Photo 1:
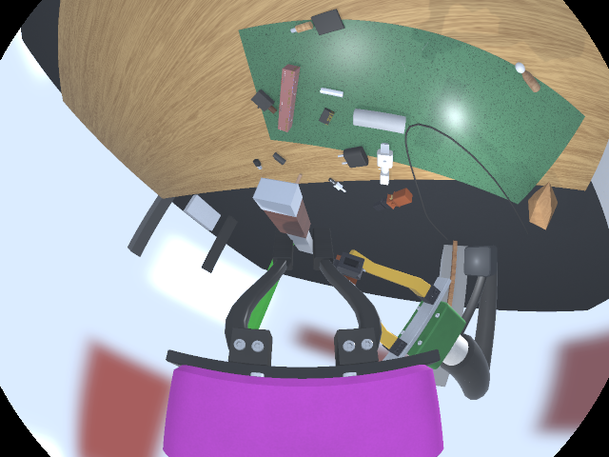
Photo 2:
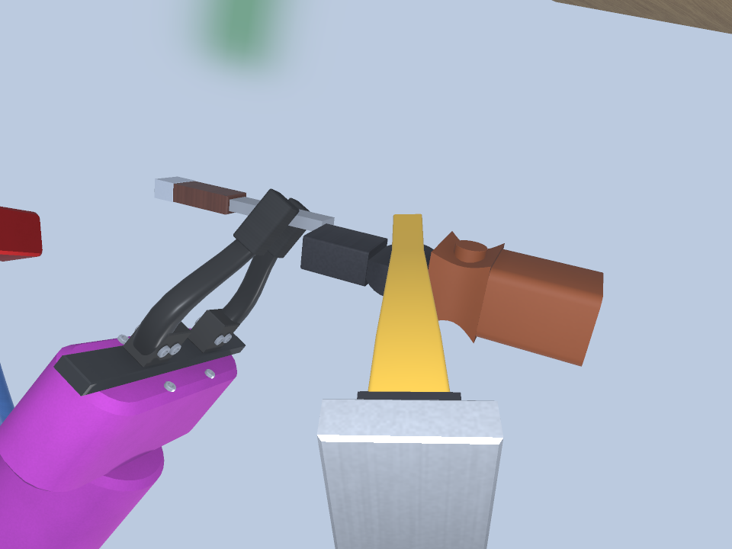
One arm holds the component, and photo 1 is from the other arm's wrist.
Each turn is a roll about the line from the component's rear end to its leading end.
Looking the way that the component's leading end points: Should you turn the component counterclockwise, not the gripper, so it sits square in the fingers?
Yes
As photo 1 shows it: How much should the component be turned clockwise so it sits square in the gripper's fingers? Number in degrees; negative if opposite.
+17
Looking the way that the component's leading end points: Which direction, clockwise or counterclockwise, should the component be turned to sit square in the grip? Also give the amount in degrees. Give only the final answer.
Counterclockwise, 17°
